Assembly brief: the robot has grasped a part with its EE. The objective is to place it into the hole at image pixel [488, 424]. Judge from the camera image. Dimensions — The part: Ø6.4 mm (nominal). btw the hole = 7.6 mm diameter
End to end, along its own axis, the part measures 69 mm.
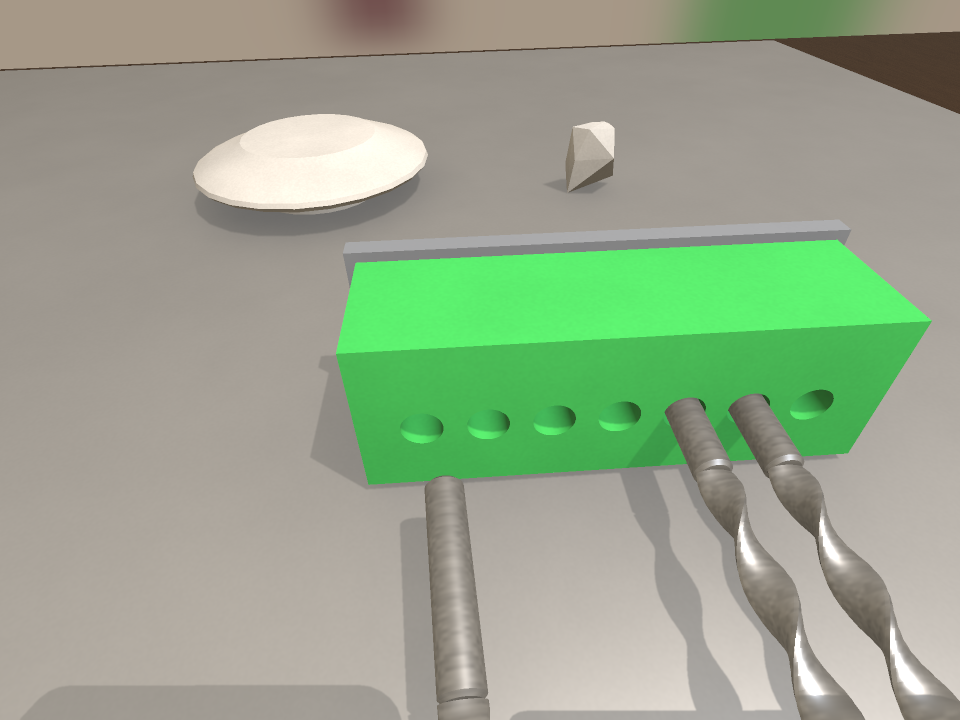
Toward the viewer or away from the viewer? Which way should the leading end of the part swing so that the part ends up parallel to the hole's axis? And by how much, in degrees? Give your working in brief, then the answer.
Leading end at (443, 484)
30 mm back along its center line: (462, 691)
If it were straight, that would be at (446, 687)
The difference has a component of 6.1 px away from the viewer
At about 3.09 px/mm, that's 6.1 / 3.09 = 2.0 mm
Its back end leans asin(2.0 / 30) = 4° that way, so its leading end points toward the viewer
So: Away, 4°
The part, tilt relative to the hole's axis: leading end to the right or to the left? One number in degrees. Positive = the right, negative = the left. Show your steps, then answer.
Leading end at (443, 484)
30 mm back along its center line: (462, 691)
If it were straight, that would be at (446, 687)
The difference has a component of 14.3 px to the right
At about 8.23 px/mm, that's 14.3 / 8.23 = 1.7 mm
Its back end leans asin(1.7 / 30) = 3° that way, so its leading end points to the left
So: -3
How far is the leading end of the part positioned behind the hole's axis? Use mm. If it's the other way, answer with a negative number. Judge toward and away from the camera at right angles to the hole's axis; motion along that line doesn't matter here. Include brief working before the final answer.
Leading end at (443, 484), hole at (488, 424)
Gap along the axis ≈ 11.4 mm
Pushed straight in, it lands at (443, 432)
Its miss has a component of 4.8 px away from the viewer
Scale that way ≈ 3.85 px/mm
Offset = 4.8 / 3.85 = 1.2 mm
So: 1.2
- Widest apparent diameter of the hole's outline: 43 px
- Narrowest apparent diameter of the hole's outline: 29 px
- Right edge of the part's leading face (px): (459, 482)
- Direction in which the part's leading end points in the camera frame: [-0.13, -0.69, 0.71]
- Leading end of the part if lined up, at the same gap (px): (493, 476)
